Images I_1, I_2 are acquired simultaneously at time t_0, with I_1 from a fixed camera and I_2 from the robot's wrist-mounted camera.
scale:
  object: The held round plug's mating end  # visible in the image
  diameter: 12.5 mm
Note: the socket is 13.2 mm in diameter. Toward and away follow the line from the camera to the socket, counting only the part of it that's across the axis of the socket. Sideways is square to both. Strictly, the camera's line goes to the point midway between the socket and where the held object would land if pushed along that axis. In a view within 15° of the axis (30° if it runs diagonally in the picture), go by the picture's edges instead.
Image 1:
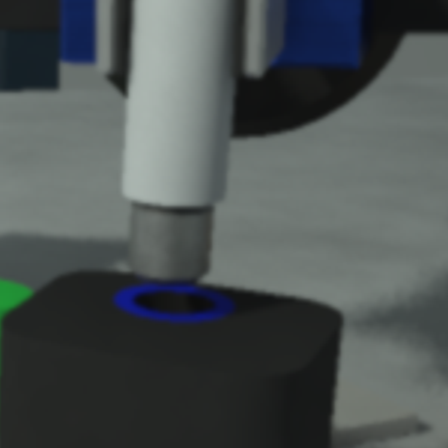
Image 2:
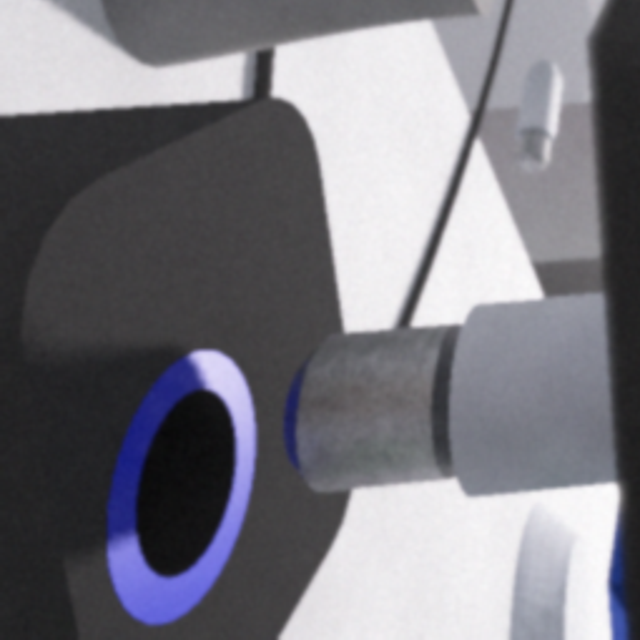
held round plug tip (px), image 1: (167, 279)
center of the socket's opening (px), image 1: (173, 302)
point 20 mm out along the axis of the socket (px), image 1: (182, 183)
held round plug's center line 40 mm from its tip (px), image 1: (184, 28)
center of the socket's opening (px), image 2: (190, 479)
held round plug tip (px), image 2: (309, 412)
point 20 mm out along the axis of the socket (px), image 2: (455, 454)
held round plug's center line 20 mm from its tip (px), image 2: (548, 390)
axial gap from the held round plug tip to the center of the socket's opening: 0.6 cm
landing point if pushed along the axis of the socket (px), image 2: (235, 418)
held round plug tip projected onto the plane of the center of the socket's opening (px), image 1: (165, 314)
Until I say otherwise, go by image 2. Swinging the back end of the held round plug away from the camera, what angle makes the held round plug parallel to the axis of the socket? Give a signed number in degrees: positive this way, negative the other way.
0
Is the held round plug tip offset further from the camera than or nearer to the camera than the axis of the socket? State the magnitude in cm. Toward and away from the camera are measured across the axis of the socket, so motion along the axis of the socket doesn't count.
further, 0.5 cm
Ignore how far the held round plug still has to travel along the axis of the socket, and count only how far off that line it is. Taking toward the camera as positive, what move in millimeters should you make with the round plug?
5 mm
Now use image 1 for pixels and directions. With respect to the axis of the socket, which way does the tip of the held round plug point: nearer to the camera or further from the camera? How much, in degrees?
0 deg
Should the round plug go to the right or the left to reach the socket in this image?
The right
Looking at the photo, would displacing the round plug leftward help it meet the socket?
No
